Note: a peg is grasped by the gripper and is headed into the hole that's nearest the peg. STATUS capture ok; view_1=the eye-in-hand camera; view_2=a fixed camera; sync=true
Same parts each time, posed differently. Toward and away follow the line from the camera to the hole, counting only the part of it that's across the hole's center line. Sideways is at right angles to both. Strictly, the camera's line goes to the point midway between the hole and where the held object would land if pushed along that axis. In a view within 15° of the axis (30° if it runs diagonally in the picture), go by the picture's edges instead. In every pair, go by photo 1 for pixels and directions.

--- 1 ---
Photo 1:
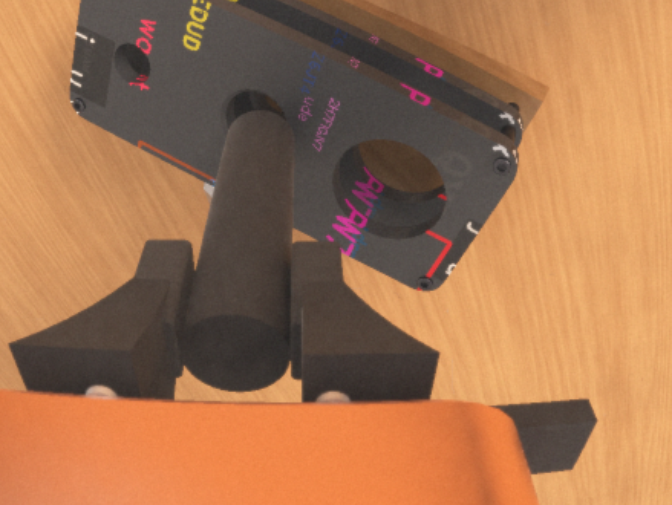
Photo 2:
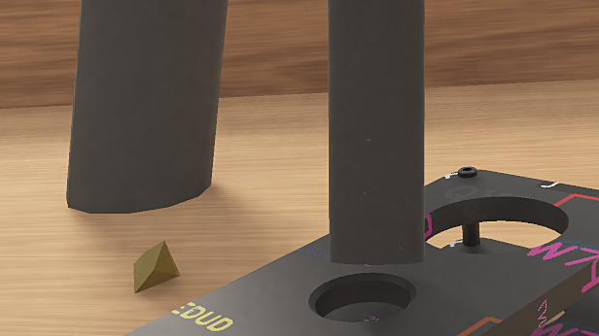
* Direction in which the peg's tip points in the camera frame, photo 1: [-0.07, -0.55, 0.83]
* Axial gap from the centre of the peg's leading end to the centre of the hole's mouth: 0.0067 m

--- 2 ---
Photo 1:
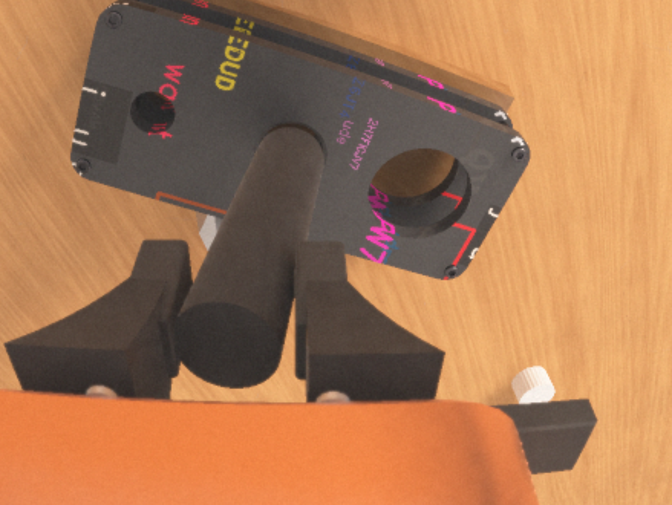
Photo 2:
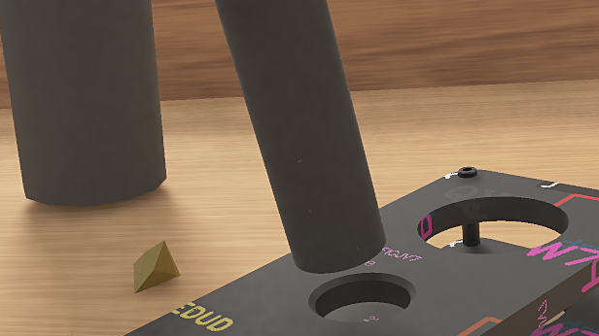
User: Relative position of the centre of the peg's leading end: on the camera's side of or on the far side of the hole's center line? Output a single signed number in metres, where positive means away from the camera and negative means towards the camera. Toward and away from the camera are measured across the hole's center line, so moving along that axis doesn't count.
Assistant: -0.0043
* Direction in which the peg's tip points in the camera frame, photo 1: [0.05, -0.48, 0.88]
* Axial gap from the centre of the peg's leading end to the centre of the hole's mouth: 0.0116 m

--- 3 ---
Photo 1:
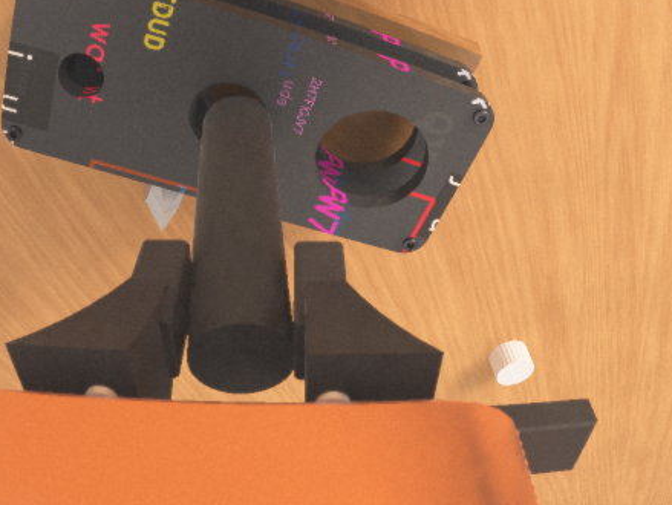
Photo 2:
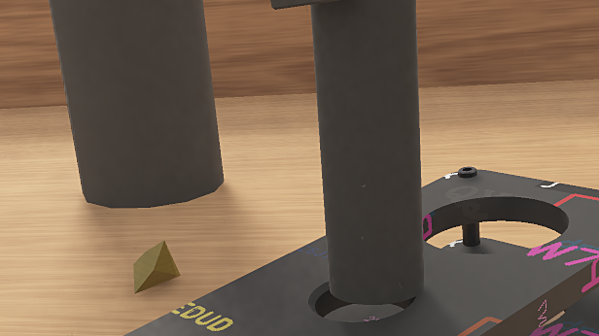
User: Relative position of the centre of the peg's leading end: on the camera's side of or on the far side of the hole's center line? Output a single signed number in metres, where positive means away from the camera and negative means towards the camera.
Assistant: 0.0017
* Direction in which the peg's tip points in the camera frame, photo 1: [-0.15, -0.61, 0.77]
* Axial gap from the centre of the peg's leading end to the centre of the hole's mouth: 0.0013 m

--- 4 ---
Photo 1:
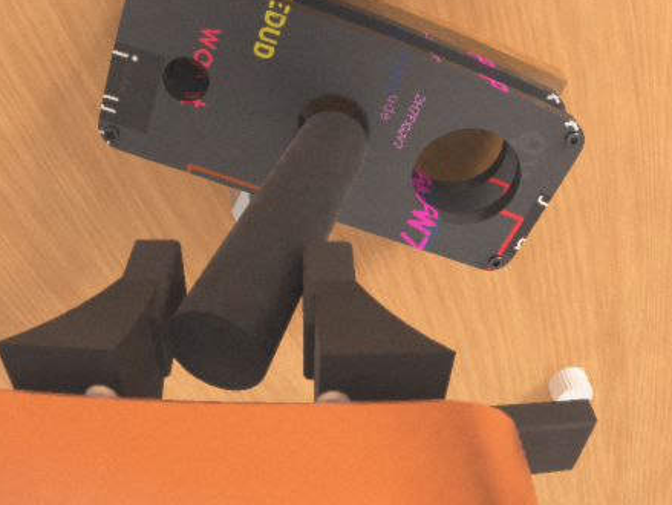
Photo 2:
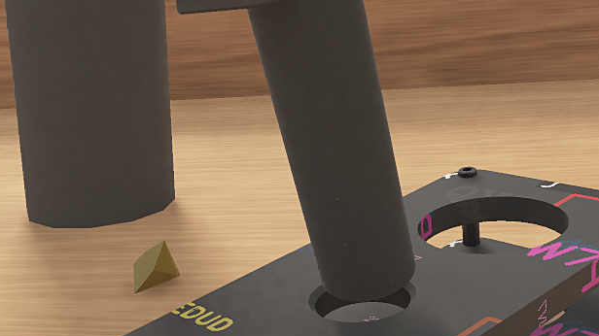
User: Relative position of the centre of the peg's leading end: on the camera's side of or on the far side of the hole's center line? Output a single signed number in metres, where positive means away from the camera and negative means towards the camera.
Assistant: 0.0016
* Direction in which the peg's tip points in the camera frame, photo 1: [0.23, -0.54, 0.81]
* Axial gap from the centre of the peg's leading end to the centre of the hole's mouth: 0.0060 m

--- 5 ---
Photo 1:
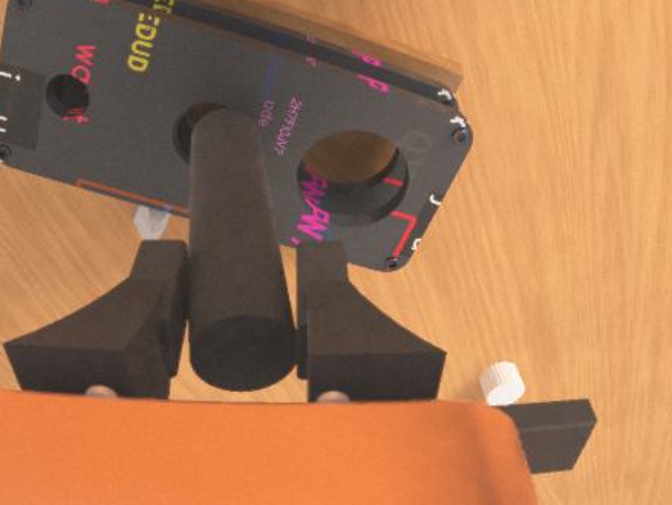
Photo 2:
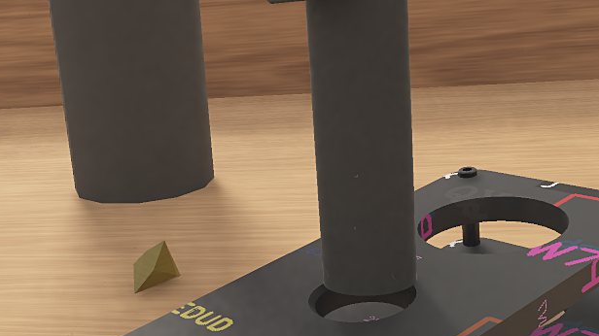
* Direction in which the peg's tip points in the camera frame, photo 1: [-0.20, -0.56, 0.80]
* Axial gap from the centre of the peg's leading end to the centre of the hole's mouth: 0.0016 m

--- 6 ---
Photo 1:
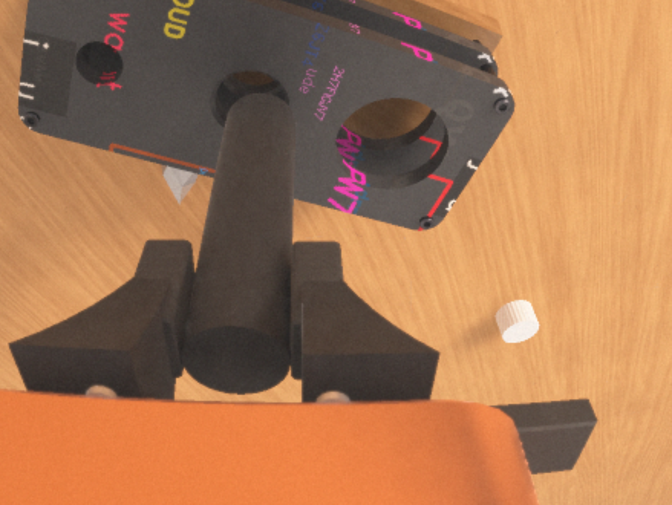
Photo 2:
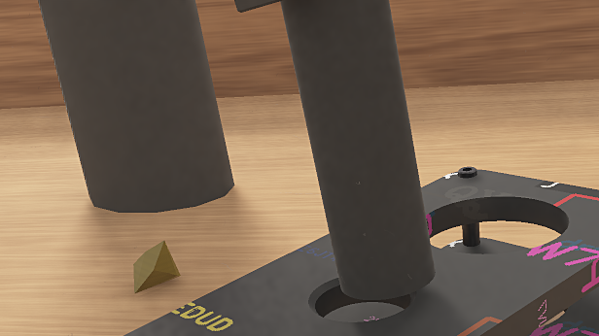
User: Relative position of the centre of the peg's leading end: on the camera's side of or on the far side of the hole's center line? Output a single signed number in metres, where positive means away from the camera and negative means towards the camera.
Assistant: 0.0046
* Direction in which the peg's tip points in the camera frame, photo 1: [-0.06, -0.63, 0.78]
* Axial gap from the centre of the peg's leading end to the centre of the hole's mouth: 0.0033 m
